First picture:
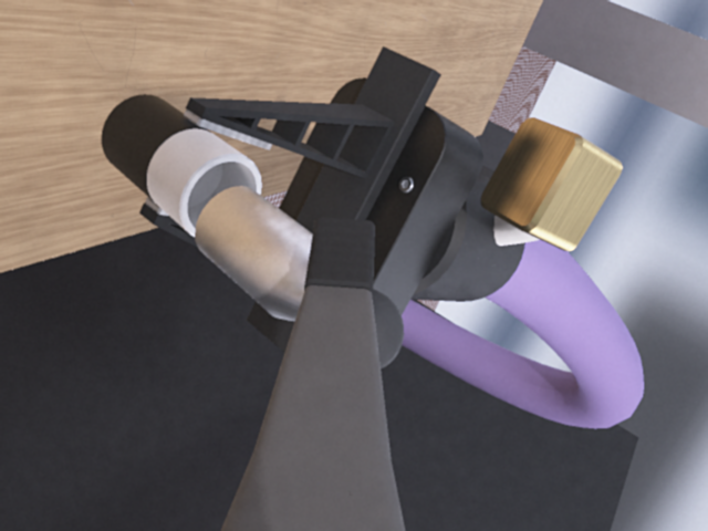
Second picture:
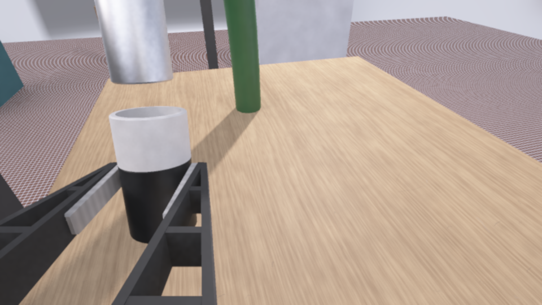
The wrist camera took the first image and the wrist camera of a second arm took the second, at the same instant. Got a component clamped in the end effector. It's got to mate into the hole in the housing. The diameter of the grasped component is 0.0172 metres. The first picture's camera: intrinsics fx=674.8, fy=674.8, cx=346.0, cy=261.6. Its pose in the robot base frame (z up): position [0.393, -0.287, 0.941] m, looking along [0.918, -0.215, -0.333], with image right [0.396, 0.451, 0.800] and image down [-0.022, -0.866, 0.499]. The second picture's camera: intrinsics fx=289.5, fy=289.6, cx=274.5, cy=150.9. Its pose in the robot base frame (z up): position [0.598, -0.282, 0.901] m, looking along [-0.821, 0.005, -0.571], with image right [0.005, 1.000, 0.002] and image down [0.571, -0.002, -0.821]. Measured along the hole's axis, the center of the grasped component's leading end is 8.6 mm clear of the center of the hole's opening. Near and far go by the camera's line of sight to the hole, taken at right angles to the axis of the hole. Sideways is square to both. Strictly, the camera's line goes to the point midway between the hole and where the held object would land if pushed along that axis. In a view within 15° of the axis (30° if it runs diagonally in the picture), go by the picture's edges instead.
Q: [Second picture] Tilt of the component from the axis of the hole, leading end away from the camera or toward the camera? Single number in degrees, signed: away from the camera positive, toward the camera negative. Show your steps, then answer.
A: If it were straight, the component would be seen about 86° from end-on
It's seen about 85° from end-on
Its rear end leans 86 - 85 = 1° toward the camera, so its leading end points away from the camera
Final answer: 1

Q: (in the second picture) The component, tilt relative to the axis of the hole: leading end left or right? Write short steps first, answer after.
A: Leading end at (143, 81)
20 mm back along its center line: (131, 7)
If it were straight, that would be at (133, 7)
The difference has a component of 2.2 px left
At about 3.98 px/mm, that's 2.2 / 3.98 = 0.6 mm
Its rear end leans asin(0.6 / 20) = 2° that way, so its leading end points right
Final answer: Right

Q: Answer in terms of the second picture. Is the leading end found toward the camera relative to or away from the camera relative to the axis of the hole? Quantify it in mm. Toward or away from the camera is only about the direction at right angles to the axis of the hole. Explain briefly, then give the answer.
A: The second picture: leading end at (143, 81), hole at (149, 111)
The first picture: leading end at (228, 221), hole at (223, 199)
Let g be the gap along the axis, d the offset away from the second picture's camera, and s the offset to the right in the second picture
s ≈ -0.4 mm
In the second picture it looks 9.2 mm out along the axis: 0.99 g + 0.16 d = 9.2
In the first picture it looks 3.0 mm across the axis (down is positive): 0.66 d - 0.75 s = 3.0
Solving: g = 8.6 mm, d = 4.1 mm
Final answer: 4.1 mm away
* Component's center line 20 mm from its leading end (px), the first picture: (286, 269)
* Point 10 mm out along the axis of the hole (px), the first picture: (248, 219)
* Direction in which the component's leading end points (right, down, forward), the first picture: [-0.66, -0.50, 0.55]
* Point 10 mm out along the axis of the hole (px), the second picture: (144, 77)
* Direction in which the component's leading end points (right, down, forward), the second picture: [0.02, 0.94, 0.34]
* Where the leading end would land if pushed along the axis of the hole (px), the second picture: (147, 109)
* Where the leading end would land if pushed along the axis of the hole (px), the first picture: (207, 204)
